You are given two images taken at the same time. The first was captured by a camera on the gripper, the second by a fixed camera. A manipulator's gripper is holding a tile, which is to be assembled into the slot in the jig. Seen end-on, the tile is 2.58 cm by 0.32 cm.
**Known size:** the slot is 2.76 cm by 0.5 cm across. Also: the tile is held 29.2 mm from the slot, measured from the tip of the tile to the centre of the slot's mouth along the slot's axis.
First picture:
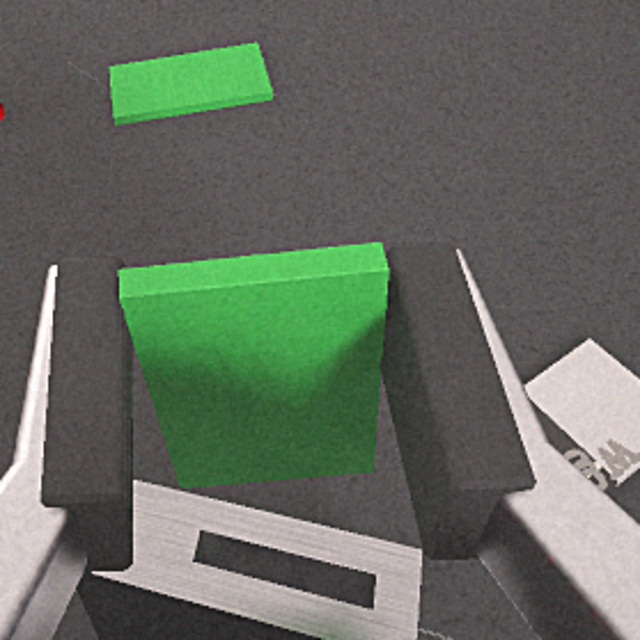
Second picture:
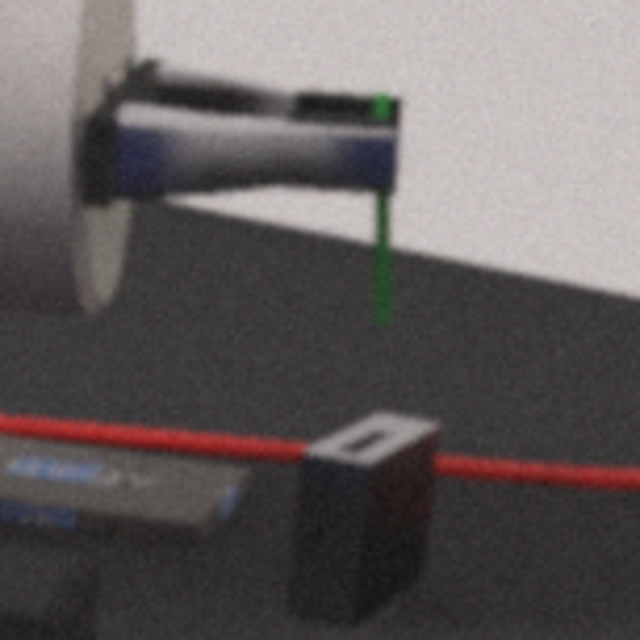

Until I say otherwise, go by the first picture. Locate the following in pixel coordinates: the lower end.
(274, 468)
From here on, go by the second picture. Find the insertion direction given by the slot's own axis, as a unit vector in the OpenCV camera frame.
[-0.12, 0.98, 0.19]
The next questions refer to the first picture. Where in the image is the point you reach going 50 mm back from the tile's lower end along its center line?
(250, 269)
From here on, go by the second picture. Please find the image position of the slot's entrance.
(366, 442)
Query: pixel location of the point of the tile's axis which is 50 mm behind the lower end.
(382, 94)
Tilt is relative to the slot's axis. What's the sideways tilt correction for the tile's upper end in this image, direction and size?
Right, 6°
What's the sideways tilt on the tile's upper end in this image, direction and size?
Left, 6°
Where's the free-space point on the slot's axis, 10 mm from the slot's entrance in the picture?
(370, 399)
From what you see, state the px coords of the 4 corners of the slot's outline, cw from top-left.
(335, 450), (375, 430), (395, 433), (356, 454)
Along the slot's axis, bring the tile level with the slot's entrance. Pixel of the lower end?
(369, 442)
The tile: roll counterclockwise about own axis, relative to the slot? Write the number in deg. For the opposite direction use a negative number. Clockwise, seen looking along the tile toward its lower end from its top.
18
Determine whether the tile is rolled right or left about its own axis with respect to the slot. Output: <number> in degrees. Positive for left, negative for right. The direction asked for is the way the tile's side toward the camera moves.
-18
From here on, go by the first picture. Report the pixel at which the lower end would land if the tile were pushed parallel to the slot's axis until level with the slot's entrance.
(284, 561)
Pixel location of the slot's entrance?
(282, 568)
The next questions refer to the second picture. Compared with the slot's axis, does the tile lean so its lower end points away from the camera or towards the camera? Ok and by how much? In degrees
towards, 1 degree
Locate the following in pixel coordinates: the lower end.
(383, 317)
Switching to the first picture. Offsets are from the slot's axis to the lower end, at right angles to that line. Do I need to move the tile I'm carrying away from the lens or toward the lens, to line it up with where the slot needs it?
I need to move it toward the lens.
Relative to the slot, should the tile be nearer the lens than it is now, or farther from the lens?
Nearer
